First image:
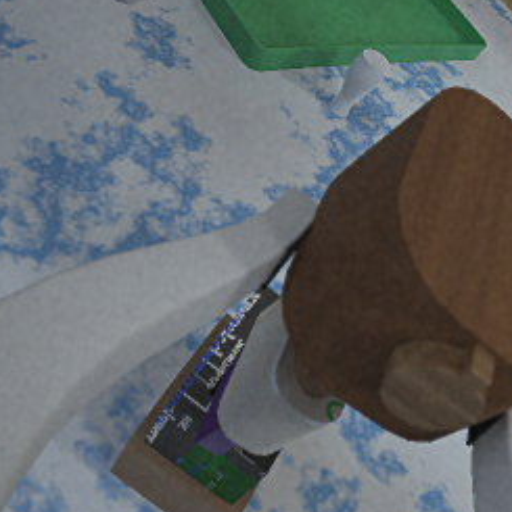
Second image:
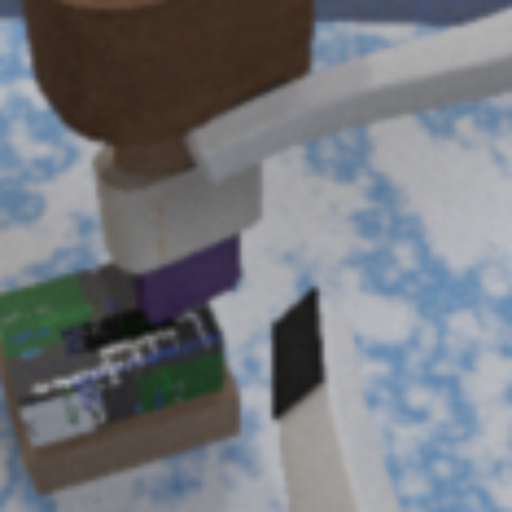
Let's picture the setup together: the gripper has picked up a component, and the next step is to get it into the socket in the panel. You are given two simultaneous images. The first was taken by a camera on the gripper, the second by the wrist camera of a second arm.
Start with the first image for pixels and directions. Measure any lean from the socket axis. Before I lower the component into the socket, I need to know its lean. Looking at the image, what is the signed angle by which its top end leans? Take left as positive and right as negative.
-9°

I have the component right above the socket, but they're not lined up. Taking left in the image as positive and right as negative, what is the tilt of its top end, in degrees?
-9°

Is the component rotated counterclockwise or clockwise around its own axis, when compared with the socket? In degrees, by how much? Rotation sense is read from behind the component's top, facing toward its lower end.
counterclockwise, 10 degrees

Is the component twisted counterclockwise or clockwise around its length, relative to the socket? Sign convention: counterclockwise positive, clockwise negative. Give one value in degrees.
10

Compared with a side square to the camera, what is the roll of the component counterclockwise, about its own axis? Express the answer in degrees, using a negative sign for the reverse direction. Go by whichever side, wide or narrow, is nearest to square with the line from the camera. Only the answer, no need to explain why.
29

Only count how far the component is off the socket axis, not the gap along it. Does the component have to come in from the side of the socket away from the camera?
No

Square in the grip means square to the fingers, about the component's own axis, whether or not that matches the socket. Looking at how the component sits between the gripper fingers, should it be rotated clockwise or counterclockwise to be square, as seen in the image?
Clockwise

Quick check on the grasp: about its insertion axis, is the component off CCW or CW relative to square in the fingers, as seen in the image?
CCW
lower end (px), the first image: (218, 411)
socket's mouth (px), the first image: (246, 368)
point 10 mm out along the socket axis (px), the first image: (259, 352)
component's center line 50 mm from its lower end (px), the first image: (320, 344)
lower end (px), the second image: (190, 299)
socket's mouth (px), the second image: (119, 328)
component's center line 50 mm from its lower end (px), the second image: (179, 155)
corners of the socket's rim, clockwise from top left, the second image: (59, 329), (168, 298), (179, 326), (68, 359)
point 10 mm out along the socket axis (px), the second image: (116, 308)
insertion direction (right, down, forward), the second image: [-0.02, 0.65, 0.76]
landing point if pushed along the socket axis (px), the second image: (190, 306)
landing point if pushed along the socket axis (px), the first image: (214, 416)

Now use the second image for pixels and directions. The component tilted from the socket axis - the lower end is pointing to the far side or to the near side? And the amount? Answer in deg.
near side, 9 degrees

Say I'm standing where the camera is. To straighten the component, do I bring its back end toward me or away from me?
Toward
